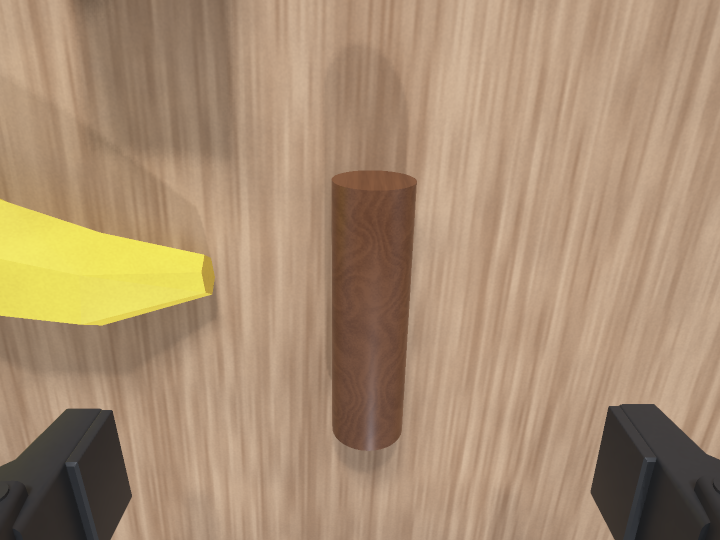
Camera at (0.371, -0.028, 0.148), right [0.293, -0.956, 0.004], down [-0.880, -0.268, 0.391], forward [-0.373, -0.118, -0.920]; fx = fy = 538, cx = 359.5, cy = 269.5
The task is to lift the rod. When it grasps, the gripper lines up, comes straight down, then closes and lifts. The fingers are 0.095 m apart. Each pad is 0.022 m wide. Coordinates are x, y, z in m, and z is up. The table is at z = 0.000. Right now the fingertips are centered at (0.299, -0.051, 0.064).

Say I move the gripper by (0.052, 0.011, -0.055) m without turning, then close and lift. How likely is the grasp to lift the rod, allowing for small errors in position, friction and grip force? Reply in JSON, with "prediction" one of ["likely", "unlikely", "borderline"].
{"prediction": "borderline"}

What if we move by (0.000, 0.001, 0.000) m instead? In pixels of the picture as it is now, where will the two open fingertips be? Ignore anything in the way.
(116, 452) and (591, 448)
